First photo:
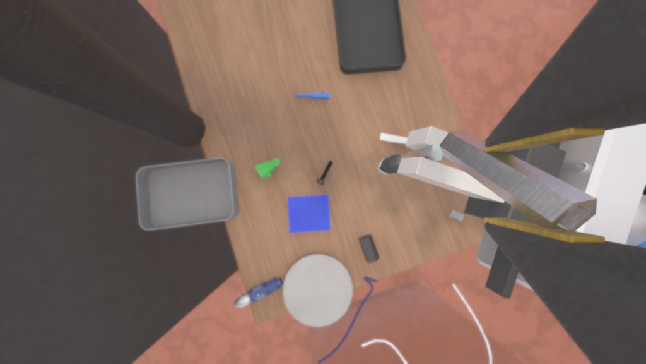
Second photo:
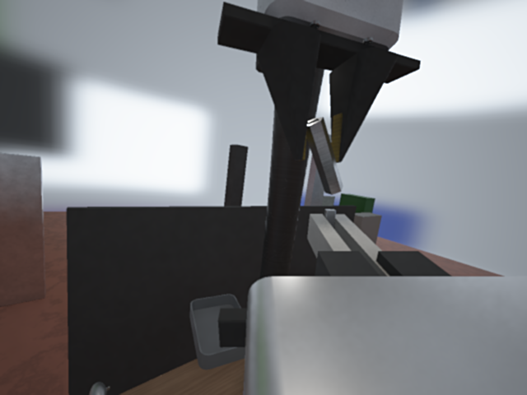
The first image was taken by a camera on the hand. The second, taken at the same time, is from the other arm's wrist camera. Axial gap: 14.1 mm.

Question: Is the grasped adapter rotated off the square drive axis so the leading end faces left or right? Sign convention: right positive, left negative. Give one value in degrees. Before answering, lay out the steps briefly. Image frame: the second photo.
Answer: Leading end at (334, 189)
30 mm back along its center line: (322, 151)
If it were straight, that would be at (337, 145)
The difference has a component of 14.7 px left
At about 1.6 px/mm, that's 14.7 / 1.6 = 9.2 mm
Its tail end leans asin(9.2 / 30) = 18° that way, so its leading end points right
So: 18

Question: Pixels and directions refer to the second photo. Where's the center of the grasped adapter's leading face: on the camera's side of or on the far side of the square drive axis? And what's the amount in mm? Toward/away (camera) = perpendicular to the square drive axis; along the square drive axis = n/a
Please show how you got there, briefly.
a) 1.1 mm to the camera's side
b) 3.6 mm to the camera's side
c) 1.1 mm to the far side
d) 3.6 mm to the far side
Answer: The second photo: leading end at (334, 189), square drive at (330, 209)
The first photo: leading end at (452, 143), square drive at (437, 151)
Let g be the gap along the axis, d the offset away from the second photo's camera, and s the offset to the right in the second photo
s ≈ 1.4 mm
In the second photo it looks 14.1 mm out along the axis: 0.99 g + 0.15 d = 14.1
In the first photo it looks -1.7 mm across the axis (down is positive): -0.81 d - 0.59 s = -1.7
Solving: g = 14.1 mm, d = 1.1 mm
So: c

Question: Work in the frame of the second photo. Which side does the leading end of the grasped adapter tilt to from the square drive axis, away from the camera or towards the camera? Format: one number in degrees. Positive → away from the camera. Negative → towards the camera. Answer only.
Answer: 30
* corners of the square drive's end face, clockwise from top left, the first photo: (434, 143), (446, 148), (440, 160), (428, 154)
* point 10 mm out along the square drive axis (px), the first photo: (447, 148)
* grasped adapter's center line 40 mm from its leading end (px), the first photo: (540, 197)
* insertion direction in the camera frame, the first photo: [0.02, 0.01, 1.00]
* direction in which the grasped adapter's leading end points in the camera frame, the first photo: [-0.17, -0.52, 0.84]
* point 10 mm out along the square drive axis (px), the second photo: (331, 195)
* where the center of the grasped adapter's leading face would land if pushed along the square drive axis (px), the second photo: (332, 209)
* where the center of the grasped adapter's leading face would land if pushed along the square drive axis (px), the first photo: (437, 148)

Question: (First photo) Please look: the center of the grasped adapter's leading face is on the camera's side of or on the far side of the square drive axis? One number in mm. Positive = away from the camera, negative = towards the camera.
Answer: 0.5

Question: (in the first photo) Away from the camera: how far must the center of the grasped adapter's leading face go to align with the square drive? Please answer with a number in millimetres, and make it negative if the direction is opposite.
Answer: -0.5
